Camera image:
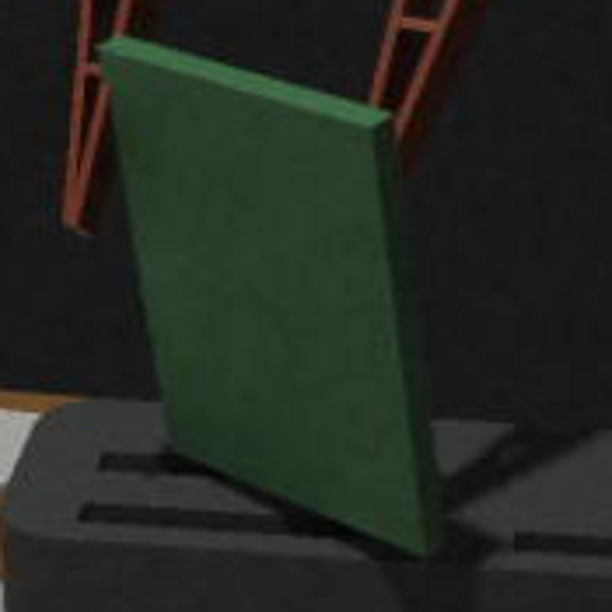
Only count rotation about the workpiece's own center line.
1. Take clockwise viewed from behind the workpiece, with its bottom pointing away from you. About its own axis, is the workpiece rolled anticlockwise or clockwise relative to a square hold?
Clockwise
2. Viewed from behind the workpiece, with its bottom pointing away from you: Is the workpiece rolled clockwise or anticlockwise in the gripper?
Clockwise
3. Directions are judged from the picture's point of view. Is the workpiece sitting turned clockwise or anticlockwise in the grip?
Clockwise
